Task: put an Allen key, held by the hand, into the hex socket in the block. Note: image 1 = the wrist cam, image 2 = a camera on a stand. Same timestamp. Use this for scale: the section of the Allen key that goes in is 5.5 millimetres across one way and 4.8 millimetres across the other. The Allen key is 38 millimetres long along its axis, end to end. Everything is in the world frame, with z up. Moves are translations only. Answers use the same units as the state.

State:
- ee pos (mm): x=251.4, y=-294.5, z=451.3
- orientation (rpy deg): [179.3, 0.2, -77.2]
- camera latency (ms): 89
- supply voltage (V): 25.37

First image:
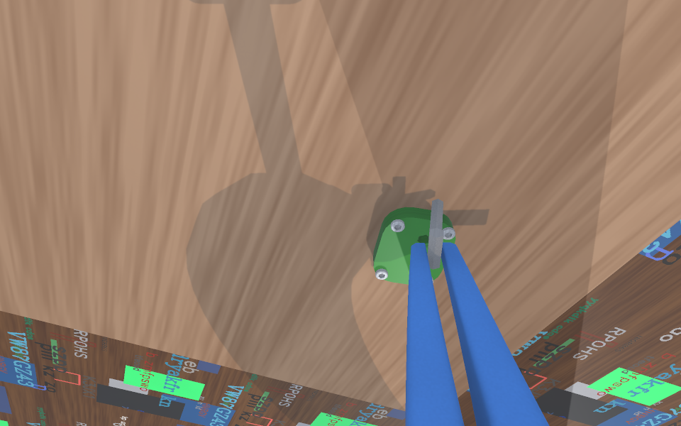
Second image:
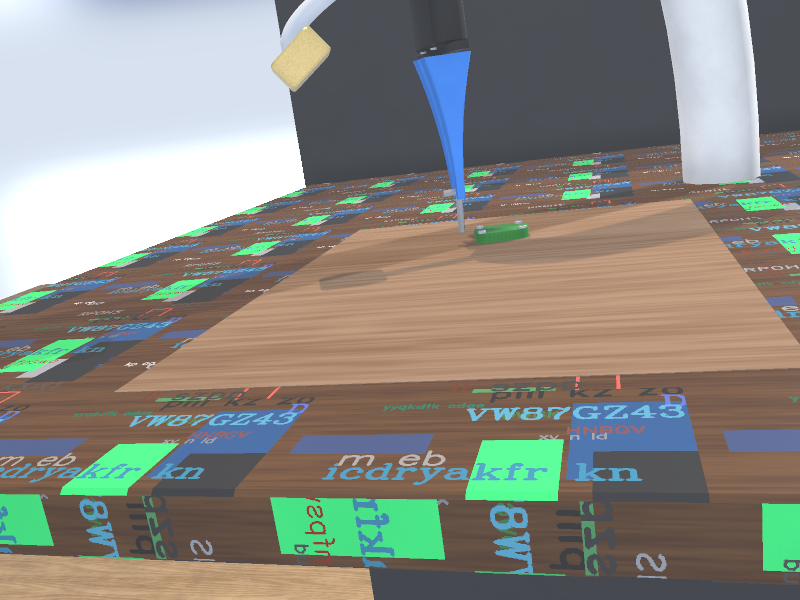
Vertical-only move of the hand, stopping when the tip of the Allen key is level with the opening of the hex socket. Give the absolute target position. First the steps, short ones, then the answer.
Now at x=251.4, y=-294.5, z=451.3
Move by x=0.0, y=0.0, z=-0.6
x: 251.4 + 0.0 = 251.4
y: -294.5 + 0.0 = -294.5
z: 451.3 - 0.6 = 450.7
Answer: x=251.4, y=-294.5, z=450.7
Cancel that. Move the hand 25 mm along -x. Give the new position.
x=226.4, y=-294.5, z=451.3
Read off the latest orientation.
[179.3, 0.2, -77.2]
